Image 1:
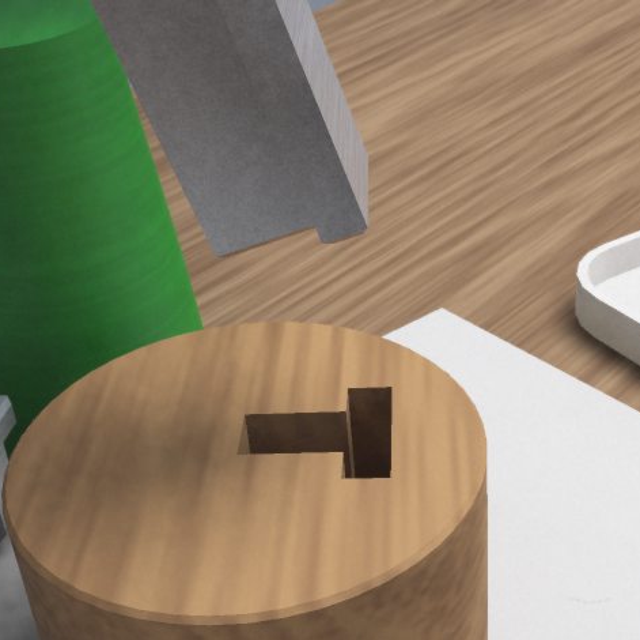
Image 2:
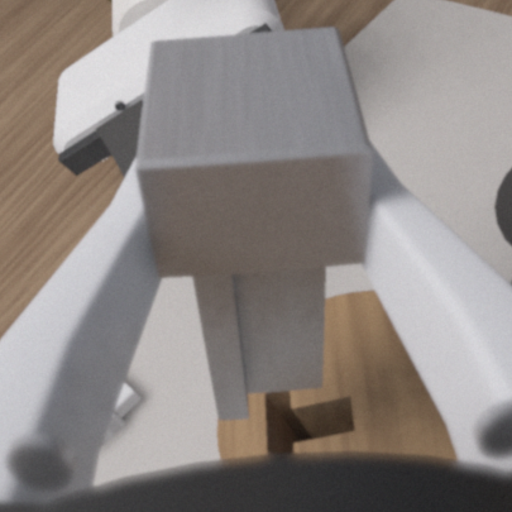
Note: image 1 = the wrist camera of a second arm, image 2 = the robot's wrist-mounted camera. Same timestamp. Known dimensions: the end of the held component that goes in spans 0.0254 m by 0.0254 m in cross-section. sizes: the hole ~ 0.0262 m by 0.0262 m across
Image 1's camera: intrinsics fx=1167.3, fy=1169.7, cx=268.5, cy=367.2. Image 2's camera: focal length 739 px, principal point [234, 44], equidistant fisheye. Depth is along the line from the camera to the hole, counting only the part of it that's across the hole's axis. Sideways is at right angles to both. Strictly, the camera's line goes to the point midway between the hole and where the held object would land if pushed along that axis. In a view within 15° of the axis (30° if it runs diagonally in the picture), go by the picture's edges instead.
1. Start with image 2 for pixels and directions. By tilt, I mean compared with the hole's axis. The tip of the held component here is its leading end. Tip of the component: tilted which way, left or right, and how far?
15° to the left
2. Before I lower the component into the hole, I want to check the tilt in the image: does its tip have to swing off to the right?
Yes
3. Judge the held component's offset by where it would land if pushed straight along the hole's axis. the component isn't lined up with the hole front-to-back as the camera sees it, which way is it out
forward, toward the camera
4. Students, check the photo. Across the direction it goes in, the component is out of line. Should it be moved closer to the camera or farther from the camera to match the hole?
Farther
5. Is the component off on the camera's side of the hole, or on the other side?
the camera's side
